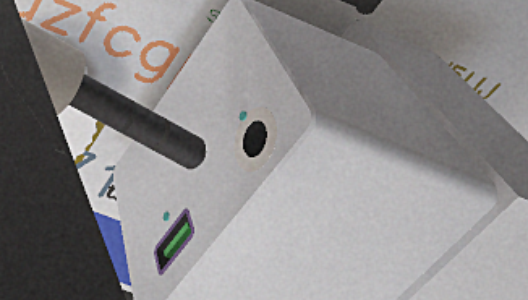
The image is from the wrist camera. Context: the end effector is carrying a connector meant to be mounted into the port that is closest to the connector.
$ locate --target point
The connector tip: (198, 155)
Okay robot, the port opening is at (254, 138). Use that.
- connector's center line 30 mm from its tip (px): (65, 83)
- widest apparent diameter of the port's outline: 38 px
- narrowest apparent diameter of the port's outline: 23 px
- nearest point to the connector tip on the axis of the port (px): (212, 121)
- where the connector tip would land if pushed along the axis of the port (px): (240, 172)
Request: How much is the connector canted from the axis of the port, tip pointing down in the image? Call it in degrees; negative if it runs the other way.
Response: 6
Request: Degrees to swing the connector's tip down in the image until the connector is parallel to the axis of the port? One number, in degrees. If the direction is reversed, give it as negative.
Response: -6
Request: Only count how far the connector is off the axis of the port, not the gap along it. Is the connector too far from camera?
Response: Yes
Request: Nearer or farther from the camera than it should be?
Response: farther
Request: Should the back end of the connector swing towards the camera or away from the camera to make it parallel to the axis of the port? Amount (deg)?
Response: away, 4°
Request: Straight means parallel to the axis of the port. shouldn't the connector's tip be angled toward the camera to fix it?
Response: yes
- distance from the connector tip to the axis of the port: 6.9 mm
